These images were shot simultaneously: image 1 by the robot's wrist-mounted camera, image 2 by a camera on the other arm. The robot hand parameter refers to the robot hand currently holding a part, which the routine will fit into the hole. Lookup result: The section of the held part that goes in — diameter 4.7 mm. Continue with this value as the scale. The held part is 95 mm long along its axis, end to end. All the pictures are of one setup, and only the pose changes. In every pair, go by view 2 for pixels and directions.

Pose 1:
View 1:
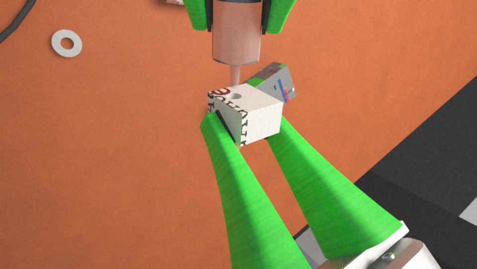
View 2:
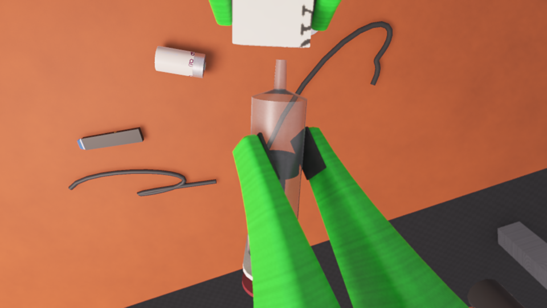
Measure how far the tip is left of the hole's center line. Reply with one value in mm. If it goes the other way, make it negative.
0.0
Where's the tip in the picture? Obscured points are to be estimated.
[281, 59]
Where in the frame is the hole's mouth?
[282, 46]

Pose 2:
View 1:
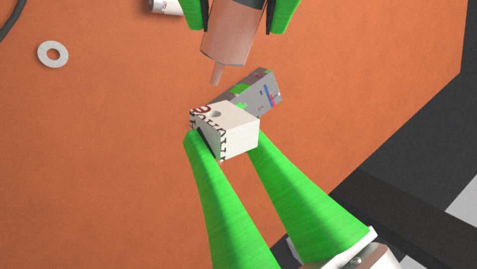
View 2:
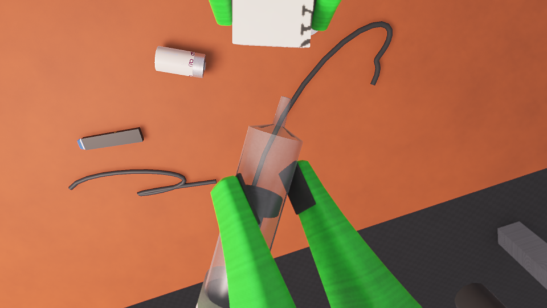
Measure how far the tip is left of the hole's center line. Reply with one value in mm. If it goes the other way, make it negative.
-2.5
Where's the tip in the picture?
[286, 97]
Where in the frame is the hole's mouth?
[282, 46]

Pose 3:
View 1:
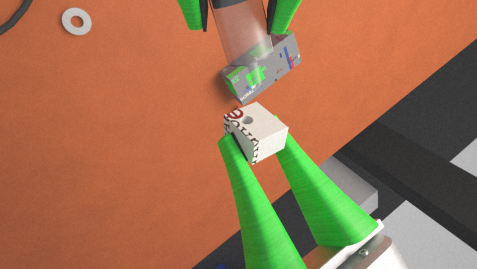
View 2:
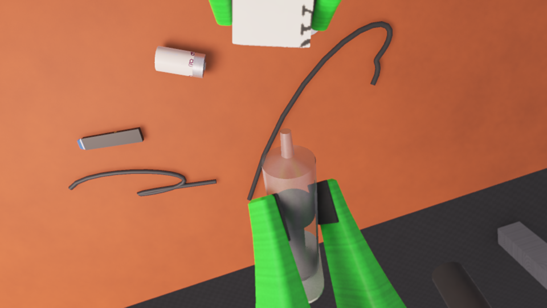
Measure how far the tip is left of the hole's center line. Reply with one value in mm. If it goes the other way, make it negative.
-2.9
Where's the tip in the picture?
[285, 131]
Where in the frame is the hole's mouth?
[282, 46]
